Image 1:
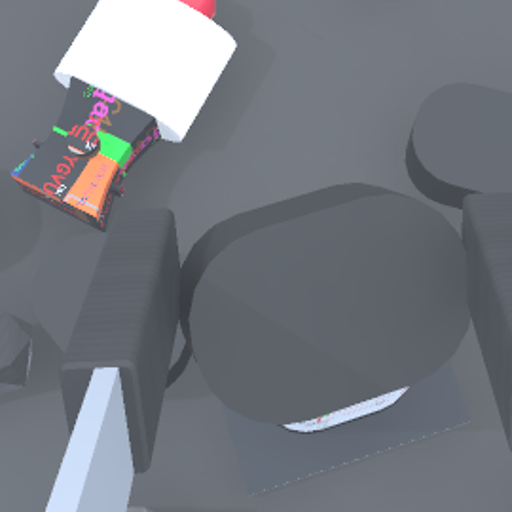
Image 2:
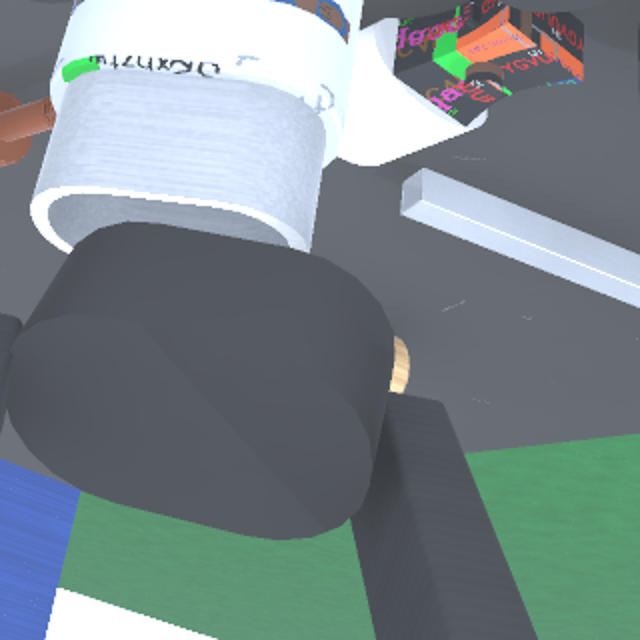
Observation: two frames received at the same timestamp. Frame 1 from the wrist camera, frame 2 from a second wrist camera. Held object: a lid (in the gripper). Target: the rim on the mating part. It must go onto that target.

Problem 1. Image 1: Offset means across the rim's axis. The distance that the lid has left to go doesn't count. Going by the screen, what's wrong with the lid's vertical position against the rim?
It's low

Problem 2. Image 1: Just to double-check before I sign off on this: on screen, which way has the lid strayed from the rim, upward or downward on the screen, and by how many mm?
Downward, 2.2 mm

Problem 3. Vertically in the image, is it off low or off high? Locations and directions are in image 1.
Low

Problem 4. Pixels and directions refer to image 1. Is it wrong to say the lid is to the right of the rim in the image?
Yes

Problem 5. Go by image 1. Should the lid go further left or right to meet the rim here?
right

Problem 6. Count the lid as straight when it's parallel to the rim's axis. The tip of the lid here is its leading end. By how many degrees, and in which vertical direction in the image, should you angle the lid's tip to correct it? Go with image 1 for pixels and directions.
23° down

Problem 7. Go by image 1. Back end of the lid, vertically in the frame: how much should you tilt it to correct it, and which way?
23°, up

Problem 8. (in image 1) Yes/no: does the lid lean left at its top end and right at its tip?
no

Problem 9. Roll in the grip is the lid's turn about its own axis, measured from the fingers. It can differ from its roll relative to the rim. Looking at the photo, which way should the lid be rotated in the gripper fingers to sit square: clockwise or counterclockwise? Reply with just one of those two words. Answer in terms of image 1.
clockwise

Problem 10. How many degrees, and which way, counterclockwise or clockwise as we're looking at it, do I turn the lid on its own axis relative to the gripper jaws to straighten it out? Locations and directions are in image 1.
12 degrees clockwise
